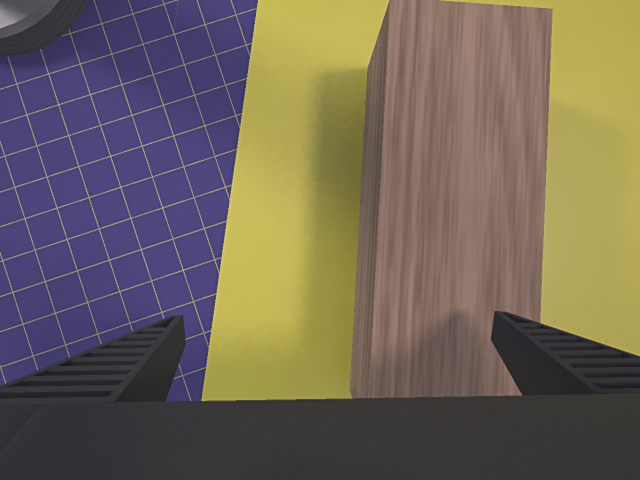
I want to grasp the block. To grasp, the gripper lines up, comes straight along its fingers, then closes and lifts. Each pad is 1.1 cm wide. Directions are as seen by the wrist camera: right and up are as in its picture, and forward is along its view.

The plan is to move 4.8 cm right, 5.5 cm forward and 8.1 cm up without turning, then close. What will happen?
It's held firmly, and lifts cleanly.

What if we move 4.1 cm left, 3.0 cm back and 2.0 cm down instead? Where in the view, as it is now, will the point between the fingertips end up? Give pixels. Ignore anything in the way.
(194, 422)

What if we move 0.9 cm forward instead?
(339, 322)

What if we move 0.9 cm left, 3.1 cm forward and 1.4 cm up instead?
(313, 278)

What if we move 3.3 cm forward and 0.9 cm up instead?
(336, 290)

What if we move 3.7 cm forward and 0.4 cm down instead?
(336, 321)

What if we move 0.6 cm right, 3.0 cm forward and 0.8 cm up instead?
(352, 292)

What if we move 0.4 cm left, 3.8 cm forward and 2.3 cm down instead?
(326, 365)

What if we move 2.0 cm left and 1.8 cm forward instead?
(285, 318)
